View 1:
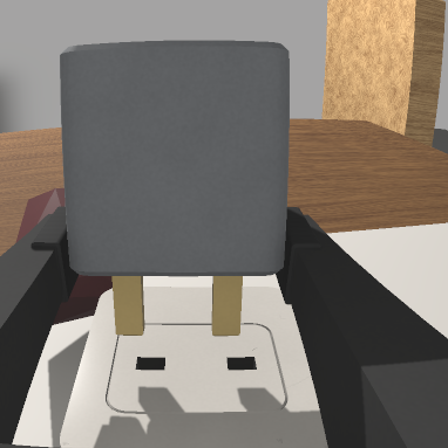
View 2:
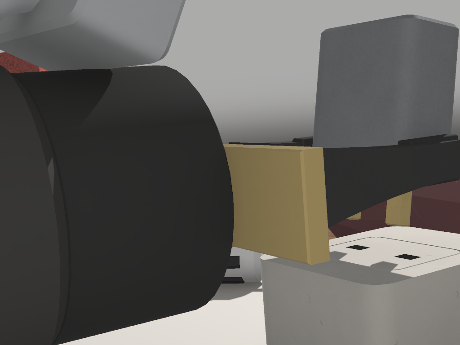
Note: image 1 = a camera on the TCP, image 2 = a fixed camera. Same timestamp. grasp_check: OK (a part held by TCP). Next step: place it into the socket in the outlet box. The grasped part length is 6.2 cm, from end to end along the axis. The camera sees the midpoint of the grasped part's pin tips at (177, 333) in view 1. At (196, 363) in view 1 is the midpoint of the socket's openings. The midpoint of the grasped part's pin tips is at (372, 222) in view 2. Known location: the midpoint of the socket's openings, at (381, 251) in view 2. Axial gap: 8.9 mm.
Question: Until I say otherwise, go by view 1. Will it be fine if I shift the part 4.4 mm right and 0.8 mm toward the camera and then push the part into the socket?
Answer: Not yet. Swing the part's back end 11 deg toward the camera, pivoting on its tip. Then make that move, and slide it straight in.
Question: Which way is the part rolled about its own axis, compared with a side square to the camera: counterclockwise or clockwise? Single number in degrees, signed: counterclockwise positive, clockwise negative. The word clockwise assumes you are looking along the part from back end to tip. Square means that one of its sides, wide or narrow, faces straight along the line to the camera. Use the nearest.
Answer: -2
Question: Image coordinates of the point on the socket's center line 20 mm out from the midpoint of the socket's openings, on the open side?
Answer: (198, 295)
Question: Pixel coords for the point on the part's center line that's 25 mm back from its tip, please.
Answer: (176, 228)
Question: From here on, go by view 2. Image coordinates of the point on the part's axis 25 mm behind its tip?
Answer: (378, 144)
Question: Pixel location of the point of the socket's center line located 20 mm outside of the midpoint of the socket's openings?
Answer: (378, 189)
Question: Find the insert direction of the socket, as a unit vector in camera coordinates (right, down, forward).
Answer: [0.08, 0.99, 0.11]
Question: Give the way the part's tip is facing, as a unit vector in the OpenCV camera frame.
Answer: [-0.07, 1.00, 0.00]
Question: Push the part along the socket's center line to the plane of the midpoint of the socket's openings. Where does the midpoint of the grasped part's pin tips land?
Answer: (373, 249)
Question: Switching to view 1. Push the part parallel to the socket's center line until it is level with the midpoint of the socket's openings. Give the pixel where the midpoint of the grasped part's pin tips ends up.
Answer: (178, 361)
